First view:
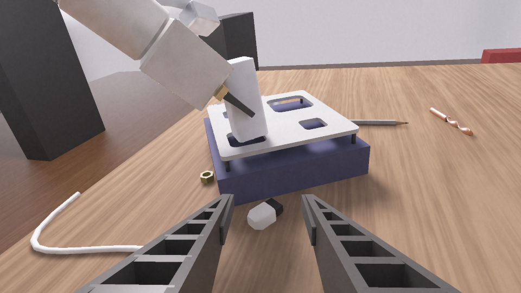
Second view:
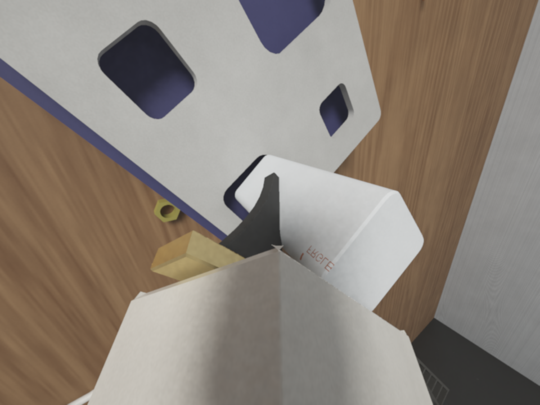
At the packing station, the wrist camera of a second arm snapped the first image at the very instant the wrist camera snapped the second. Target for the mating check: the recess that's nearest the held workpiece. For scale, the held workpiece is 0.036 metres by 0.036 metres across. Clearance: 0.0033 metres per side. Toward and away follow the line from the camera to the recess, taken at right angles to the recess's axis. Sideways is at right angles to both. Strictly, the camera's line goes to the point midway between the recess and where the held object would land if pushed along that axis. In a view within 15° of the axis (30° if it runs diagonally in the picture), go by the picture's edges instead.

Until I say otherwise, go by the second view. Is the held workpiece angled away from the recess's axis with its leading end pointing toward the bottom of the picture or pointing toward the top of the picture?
up
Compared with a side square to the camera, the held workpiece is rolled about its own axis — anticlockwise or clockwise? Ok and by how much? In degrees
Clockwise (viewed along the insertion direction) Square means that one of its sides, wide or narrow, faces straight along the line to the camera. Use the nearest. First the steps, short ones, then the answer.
Across its leading end, its midline runs from [252, 210] to [285, 170]
Square to the camera, that would run from [255, 212] to [282, 168]
So it's rolled about 8° clockwise
=> clockwise, 8 degrees
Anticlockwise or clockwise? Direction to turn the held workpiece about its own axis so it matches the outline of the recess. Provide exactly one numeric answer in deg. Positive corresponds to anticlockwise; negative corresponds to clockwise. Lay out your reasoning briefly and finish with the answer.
Across its leading end, its midline runs from [252, 210] to [285, 170]
Matched to the recess, that would run from [250, 208] to [286, 172]
So it's rolled about 6° anticlockwise
=> -6
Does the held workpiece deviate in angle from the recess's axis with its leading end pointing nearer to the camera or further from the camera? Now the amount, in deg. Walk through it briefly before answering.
Leading end at [268, 190]
50 mm back along its center line: [314, 219]
If it were straight, that would be at [323, 217]
The difference has a component of 6.5 px nearer to the camera
At about 1.38 px/mm, that's 6.5 / 1.38 = 4.7 mm
Its tail end leans asin(4.7 / 50) = 5° that way, so its leading end points further from the camera
=> further, 5 degrees
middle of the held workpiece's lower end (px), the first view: [250, 134]
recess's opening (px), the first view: [245, 136]
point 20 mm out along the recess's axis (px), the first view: [243, 121]
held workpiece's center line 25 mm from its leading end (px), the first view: [245, 114]
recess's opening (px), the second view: [261, 194]
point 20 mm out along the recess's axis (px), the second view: [277, 204]
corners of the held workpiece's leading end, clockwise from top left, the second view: [268, 152], [299, 185], [269, 223], [233, 195]
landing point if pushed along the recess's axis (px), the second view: [266, 189]
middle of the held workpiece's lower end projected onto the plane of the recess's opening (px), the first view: [250, 136]
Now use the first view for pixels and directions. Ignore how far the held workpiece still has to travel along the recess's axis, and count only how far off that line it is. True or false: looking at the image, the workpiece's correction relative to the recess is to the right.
False
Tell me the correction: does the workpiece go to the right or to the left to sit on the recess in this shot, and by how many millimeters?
To the left, 5.2 millimeters
